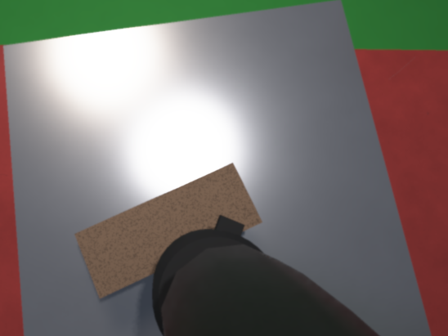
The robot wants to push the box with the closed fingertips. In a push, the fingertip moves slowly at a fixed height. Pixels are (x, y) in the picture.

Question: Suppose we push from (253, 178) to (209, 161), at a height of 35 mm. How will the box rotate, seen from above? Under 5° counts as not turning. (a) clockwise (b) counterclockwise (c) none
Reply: b
